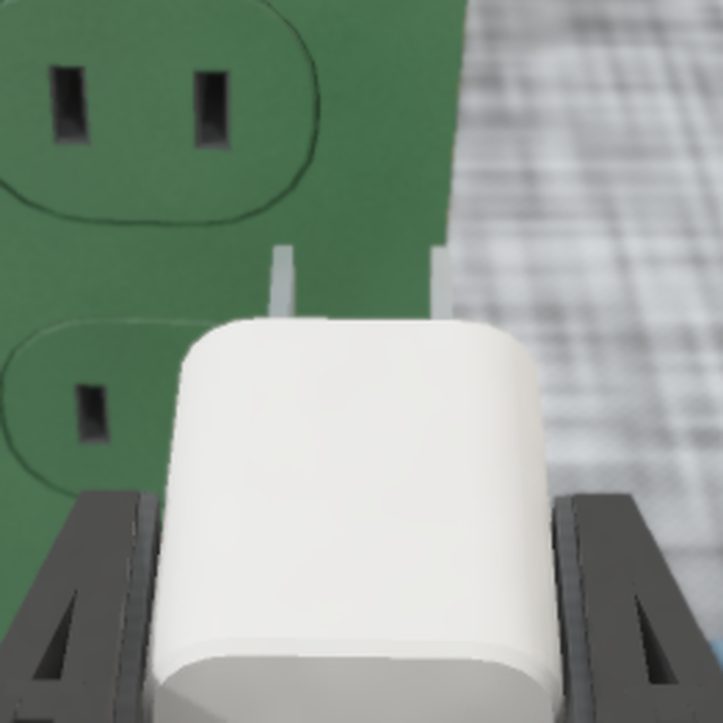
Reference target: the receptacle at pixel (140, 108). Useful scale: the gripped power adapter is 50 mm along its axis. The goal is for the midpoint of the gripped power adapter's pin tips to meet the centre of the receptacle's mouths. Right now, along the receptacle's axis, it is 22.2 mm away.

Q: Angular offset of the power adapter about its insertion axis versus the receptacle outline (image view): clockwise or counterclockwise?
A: counterclockwise
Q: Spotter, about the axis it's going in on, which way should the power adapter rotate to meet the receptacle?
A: Clockwise
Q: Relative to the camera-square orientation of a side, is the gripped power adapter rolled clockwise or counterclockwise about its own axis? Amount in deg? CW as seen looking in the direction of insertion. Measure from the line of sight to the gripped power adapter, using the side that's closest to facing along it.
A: counterclockwise, 0.6°
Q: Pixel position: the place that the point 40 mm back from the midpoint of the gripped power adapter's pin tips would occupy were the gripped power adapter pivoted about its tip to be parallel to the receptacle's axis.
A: (361, 635)
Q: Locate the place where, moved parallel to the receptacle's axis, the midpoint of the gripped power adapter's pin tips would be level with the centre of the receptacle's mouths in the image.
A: (362, 124)
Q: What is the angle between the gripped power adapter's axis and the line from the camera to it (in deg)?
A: 36.3°
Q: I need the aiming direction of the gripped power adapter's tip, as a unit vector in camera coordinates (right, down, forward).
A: [0.03, -0.71, 0.70]
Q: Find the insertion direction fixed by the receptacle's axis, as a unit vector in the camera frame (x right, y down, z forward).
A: [0.02, -0.72, 0.70]
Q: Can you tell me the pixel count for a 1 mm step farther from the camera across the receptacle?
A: 9.8
